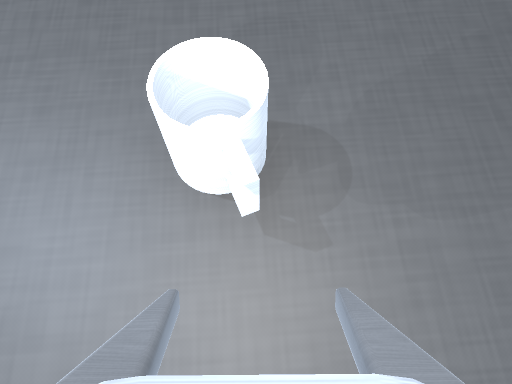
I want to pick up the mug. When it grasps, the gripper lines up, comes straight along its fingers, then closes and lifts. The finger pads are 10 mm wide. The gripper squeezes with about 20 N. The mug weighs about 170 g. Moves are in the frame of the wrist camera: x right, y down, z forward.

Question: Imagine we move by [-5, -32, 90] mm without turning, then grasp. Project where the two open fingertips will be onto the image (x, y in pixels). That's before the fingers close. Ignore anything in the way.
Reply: [200, 205] and [296, 204]

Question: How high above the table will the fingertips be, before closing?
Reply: 40 mm

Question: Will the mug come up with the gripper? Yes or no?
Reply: No

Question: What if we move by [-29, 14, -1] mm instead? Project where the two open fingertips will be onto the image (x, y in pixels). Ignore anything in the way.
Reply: [97, 339] and [255, 338]

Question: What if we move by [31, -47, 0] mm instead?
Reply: [264, 172] and [420, 170]
